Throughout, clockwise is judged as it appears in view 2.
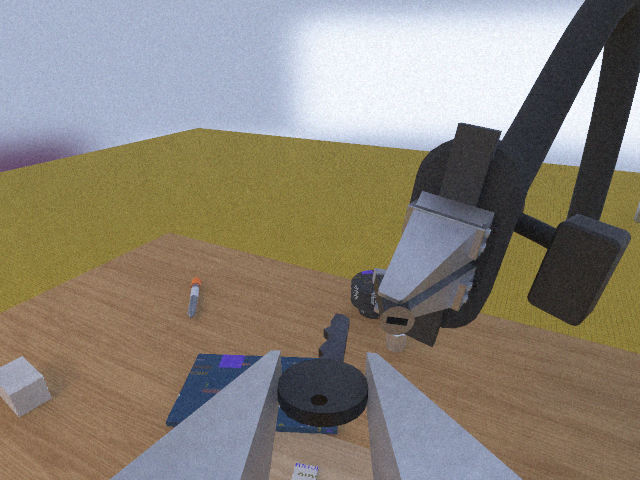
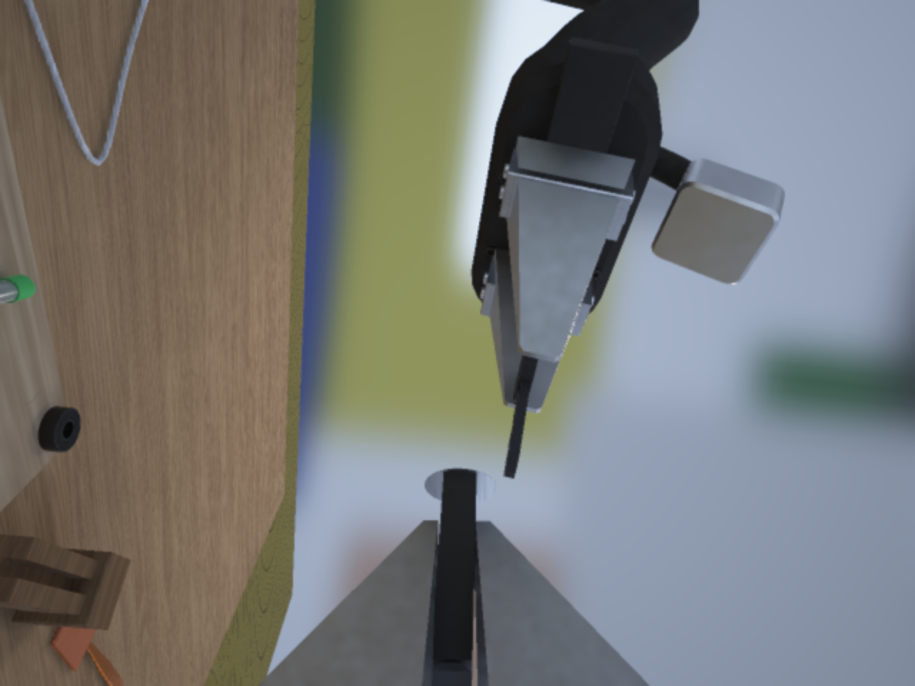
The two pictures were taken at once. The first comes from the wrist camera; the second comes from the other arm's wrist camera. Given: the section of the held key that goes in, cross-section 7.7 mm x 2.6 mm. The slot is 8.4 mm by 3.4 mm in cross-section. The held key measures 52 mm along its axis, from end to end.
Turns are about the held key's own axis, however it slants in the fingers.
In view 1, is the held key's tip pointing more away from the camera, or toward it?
Away
